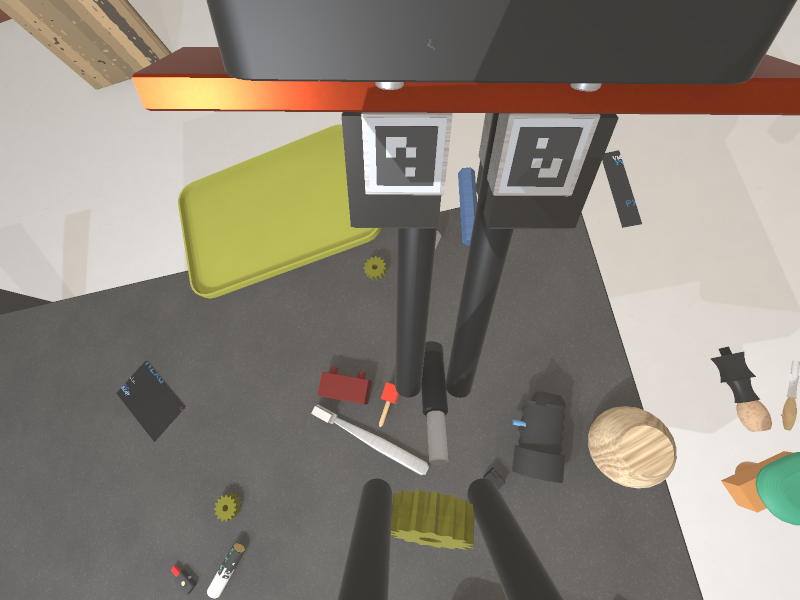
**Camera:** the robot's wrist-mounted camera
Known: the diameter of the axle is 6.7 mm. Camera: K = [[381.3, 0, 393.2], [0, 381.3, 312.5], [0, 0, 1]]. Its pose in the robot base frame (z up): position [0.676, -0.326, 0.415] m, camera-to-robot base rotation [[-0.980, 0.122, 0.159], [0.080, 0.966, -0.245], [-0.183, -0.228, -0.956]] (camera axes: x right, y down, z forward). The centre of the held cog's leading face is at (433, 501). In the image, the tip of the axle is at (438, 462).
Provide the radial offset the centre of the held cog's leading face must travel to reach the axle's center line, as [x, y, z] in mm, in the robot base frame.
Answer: [-2.4, 0.8, -1.8]

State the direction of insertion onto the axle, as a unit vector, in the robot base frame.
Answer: [0.00, -0.91, -0.41]

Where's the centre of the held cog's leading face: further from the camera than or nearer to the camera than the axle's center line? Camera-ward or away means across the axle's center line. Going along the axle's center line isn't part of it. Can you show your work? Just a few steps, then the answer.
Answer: Leading end at (433, 501), axle at (438, 462)
Gap along the axis ≈ 12.9 mm
Pushed straight on, it lands at (431, 460)
Its miss has a component of 1.6 px nearer to the camera
Scale that way ≈ 0.91 px/mm
Offset = 1.6 / 0.91 = 1.8 mm
Final answer: nearer

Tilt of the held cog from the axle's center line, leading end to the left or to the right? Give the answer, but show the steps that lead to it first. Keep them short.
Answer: Leading end at (433, 501)
10 mm back along its center line: (430, 537)
If it were straight, that would be at (435, 537)
The difference has a component of 4.8 px to the left
At about 3.28 px/mm, that's 4.8 / 3.28 = 1.5 mm
Its tail end leans asin(1.5 / 10) = 9° that way, so its leading end points to the right
Final answer: right

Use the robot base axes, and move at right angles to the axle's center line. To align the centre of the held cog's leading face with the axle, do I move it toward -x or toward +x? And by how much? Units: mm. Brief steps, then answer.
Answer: Move to the right ≈ 2.6 mm, along [-1.00, 0.04, -0.09]
Move further from the camera ≈ 1.8 mm, along [0.10, 0.41, -0.91]
x: 2.6 × -1.0 + 1.8 × 0.1 = -2.4 mm
Final answer: -x, 2.4 mm

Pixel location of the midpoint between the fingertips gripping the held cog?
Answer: (429, 493)

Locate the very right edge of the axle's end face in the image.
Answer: (447, 462)

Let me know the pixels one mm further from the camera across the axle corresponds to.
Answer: 0.9

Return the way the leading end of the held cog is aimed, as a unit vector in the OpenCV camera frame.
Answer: [0.15, -0.78, 0.61]
